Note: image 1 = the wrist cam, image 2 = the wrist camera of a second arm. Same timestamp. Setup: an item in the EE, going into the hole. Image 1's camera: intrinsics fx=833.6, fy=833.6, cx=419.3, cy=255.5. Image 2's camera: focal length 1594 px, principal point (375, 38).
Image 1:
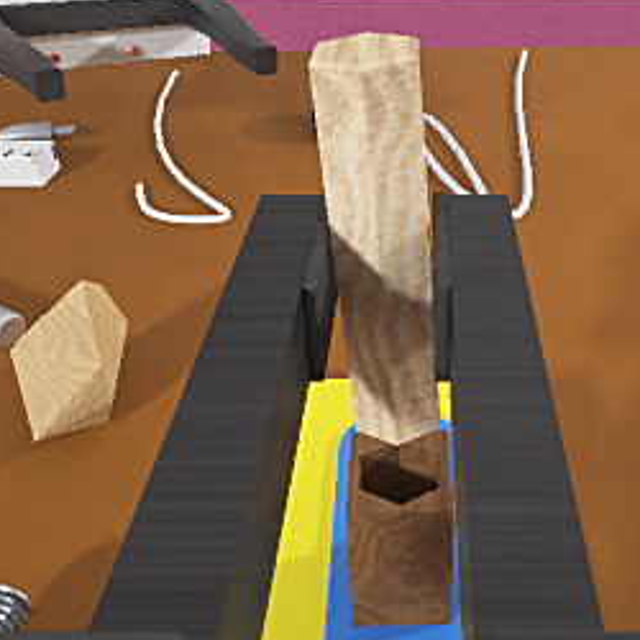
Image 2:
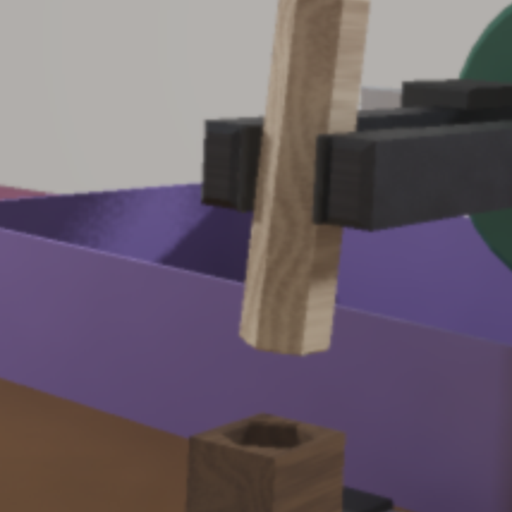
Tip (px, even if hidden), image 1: (399, 414)
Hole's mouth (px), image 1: (399, 468)
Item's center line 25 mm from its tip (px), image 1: (388, 299)
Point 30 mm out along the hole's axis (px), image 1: (397, 341)
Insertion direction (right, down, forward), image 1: [0.00, 0.88, 0.48]
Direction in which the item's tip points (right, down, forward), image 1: [0.06, 0.86, 0.51]
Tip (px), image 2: (283, 344)
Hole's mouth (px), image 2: (268, 434)
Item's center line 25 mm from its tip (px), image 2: (299, 215)
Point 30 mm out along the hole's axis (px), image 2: (276, 276)
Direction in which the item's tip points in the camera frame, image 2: [-0.12, 0.99, 0.05]
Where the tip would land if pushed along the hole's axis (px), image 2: (279, 430)
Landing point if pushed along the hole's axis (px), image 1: (400, 481)
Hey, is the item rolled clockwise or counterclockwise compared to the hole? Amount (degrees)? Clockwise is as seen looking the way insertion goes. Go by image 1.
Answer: Clockwise, 2°
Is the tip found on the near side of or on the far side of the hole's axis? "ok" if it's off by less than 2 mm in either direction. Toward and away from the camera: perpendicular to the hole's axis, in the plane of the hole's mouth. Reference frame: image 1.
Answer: Near side
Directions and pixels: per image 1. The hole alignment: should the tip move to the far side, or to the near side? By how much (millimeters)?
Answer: Far side, 3.6 mm
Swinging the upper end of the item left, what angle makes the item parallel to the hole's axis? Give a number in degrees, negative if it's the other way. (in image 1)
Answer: -3
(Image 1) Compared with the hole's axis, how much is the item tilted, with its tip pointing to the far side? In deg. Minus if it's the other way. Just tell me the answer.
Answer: +1
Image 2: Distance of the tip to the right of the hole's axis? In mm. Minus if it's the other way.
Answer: +2.0
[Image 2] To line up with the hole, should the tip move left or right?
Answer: Left
